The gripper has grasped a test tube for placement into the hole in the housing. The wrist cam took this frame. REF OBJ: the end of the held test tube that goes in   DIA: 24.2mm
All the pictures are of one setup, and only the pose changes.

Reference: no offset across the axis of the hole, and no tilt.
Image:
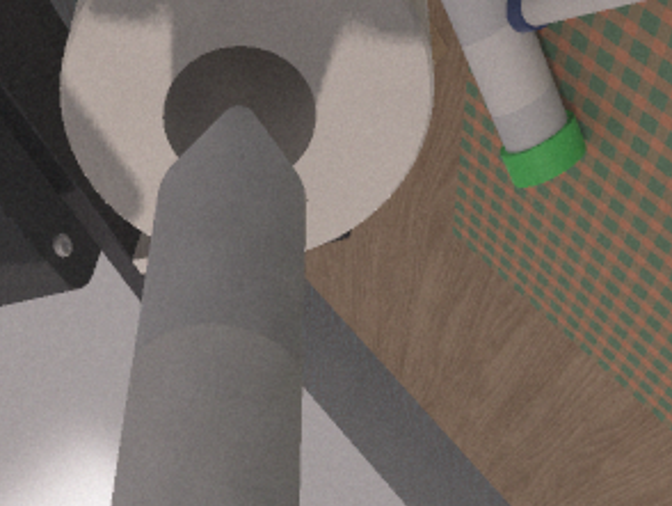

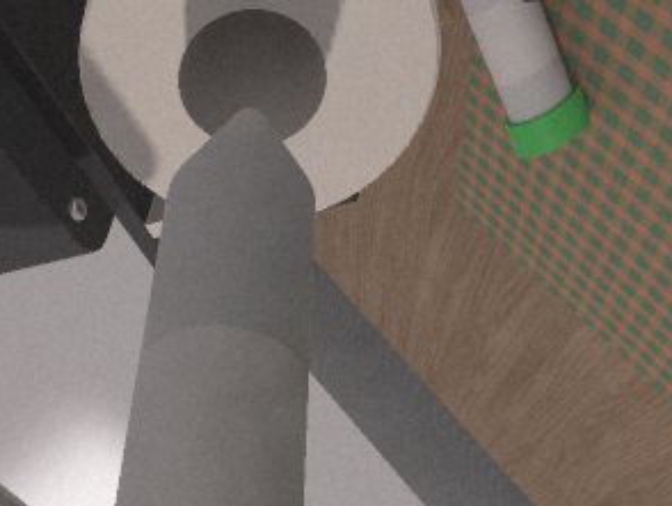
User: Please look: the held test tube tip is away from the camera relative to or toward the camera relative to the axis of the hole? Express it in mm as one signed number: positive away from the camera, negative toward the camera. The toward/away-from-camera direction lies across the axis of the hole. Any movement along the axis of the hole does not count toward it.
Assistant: 0.1

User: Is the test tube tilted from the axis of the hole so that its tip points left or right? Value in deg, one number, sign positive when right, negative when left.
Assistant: 0.9

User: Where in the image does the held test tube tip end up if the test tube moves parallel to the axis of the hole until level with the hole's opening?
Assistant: (252, 83)

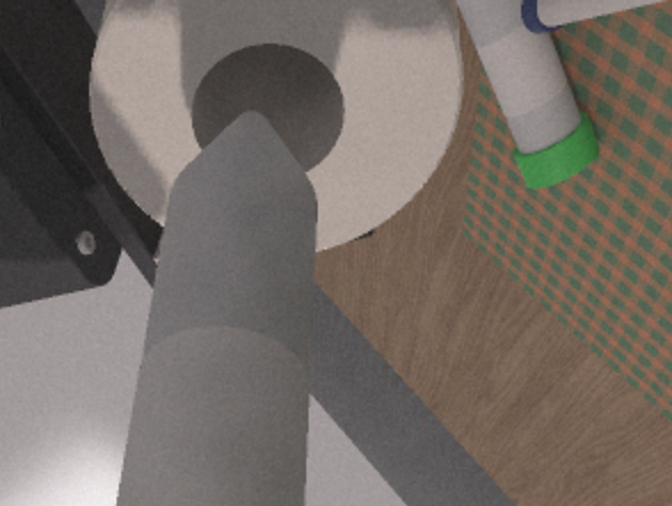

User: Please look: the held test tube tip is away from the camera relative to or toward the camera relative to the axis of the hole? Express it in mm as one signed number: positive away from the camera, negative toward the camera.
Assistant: 0.6

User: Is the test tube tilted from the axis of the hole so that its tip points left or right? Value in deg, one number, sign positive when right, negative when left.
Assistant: 1.0

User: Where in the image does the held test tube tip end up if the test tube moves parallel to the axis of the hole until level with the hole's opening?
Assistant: (252, 120)

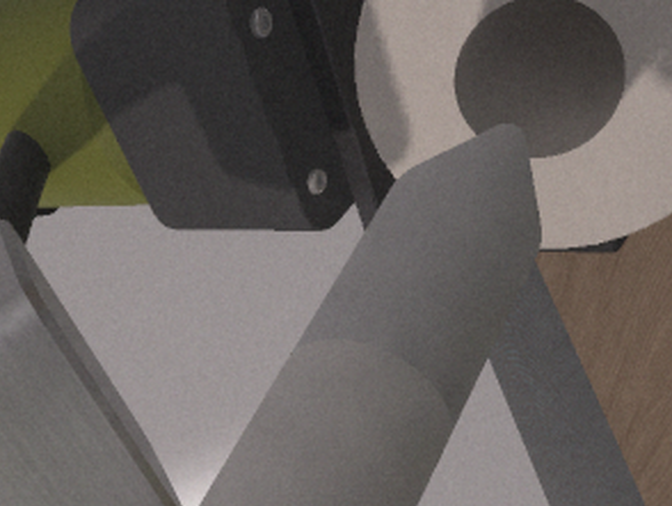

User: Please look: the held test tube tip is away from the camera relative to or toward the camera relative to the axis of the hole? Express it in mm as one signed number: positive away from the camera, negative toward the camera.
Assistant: 4.1

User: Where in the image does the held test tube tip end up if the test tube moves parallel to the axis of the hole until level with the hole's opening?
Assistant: (526, 105)

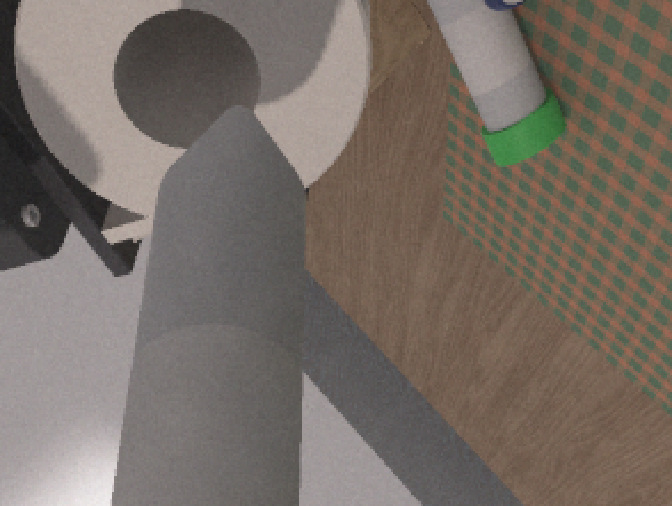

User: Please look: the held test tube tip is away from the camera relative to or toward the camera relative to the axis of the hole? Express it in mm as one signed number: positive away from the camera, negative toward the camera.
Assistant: -1.2

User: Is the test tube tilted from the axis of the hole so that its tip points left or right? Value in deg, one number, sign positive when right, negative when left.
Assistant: 0.0

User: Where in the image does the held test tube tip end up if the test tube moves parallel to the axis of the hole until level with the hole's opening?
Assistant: (242, 84)

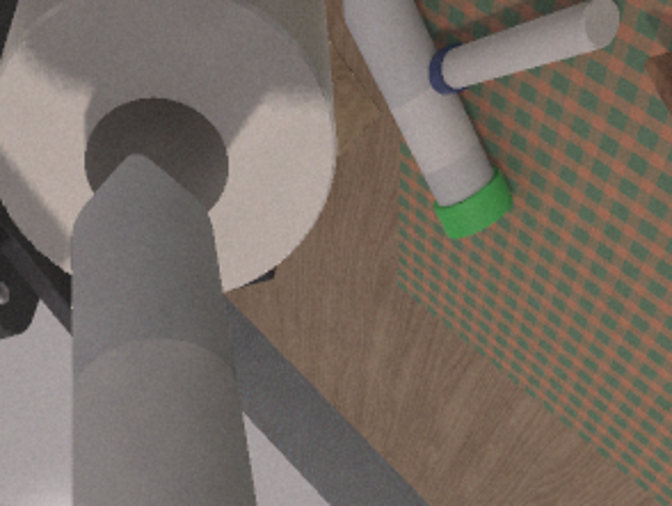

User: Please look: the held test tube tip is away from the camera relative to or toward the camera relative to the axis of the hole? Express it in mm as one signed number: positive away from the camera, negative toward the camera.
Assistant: 0.5

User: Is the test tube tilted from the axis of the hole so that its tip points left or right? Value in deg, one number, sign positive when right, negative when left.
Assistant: -6.8

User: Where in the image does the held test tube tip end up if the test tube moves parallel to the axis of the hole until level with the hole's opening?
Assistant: (137, 167)
